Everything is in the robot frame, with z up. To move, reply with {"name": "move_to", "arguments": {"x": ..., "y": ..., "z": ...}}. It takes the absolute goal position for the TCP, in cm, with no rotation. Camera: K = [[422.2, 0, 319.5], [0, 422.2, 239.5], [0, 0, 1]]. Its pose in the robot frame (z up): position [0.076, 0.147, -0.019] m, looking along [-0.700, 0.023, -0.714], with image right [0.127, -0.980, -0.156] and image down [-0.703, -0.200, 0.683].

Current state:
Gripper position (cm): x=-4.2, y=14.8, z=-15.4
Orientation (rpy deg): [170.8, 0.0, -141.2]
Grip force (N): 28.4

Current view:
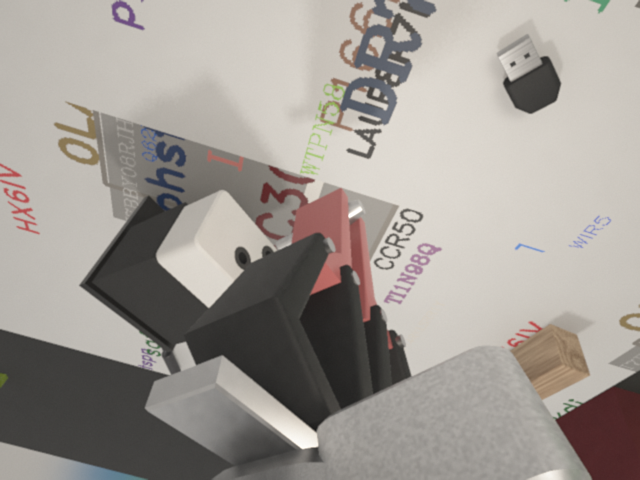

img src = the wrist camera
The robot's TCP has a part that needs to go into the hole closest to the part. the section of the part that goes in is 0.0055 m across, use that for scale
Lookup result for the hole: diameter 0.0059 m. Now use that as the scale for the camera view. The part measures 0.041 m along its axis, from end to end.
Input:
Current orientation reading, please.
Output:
[170.8, 0.0, -141.2]
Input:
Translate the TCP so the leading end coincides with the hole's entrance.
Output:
{"name": "move_to", "arguments": {"x": -5.6, "y": 16.4, "z": -15.6}}
